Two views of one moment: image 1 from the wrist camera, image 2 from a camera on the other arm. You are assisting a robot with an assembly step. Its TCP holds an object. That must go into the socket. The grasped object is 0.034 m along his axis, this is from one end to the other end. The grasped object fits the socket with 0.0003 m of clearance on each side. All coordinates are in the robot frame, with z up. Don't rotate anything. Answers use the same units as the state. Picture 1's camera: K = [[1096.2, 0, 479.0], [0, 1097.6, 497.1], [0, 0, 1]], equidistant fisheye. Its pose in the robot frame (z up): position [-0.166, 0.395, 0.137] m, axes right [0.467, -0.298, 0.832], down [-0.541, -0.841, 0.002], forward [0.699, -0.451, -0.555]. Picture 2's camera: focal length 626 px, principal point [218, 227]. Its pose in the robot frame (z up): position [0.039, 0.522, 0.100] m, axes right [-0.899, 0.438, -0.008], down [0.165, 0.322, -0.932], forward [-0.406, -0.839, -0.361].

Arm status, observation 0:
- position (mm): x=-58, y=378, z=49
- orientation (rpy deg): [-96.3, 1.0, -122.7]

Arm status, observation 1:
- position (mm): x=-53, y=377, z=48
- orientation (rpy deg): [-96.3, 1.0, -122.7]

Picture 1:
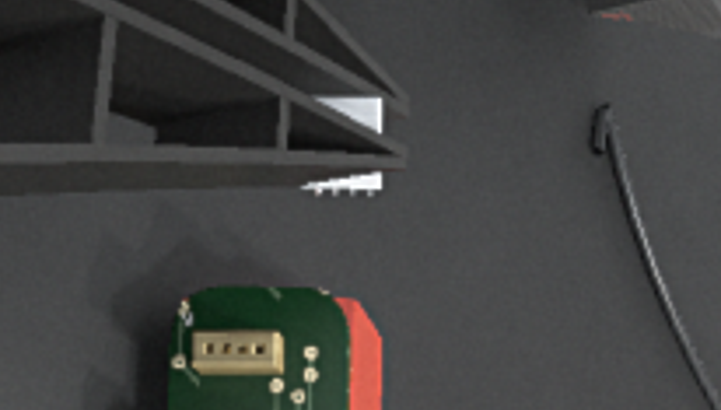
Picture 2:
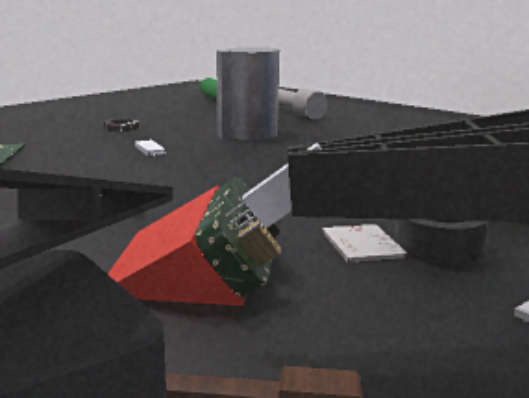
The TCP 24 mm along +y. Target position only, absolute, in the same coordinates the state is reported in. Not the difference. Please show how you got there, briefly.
Now at x=-53, y=377, z=48
Move by x=0, y=24, z=0
x: -53 + 0 = -53
y: 377 + 24 = 401
z: 48 + 0 = 48
Answer: x=-53, y=401, z=48
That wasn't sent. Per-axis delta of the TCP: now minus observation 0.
x=5, y=-1, z=-1
